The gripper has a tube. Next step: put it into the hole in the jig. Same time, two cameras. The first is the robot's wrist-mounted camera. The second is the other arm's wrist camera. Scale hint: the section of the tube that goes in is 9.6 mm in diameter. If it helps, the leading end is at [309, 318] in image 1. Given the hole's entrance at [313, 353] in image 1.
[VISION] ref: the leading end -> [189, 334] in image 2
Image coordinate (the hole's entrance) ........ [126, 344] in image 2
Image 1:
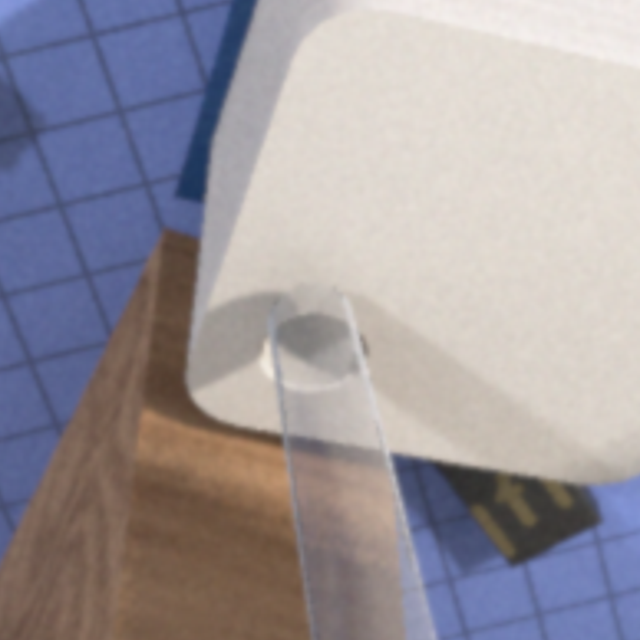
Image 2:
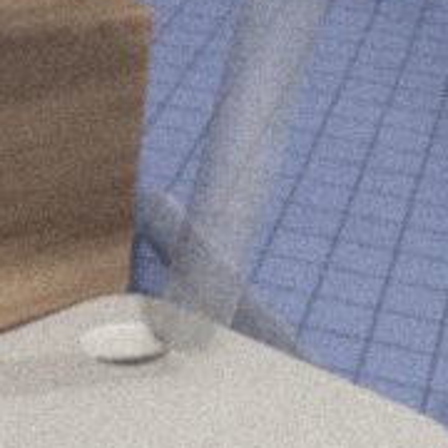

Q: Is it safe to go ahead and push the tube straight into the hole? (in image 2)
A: Not yet. Swing the tube's tail end 11° left and 14° farther from the camera, pivoting on its leading end. Shift the tube 8.6 mm left and 4.3 mm farther from the camera. Then guide it straight in.

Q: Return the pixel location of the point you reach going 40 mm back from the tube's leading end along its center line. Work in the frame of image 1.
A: [357, 557]

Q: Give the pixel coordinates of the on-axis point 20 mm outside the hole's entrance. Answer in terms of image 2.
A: [127, 210]

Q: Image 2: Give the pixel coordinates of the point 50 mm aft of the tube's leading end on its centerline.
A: [280, 16]

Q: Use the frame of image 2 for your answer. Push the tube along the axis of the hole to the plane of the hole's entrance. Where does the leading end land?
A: [189, 359]

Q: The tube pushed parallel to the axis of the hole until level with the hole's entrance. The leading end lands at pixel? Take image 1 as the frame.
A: [310, 293]
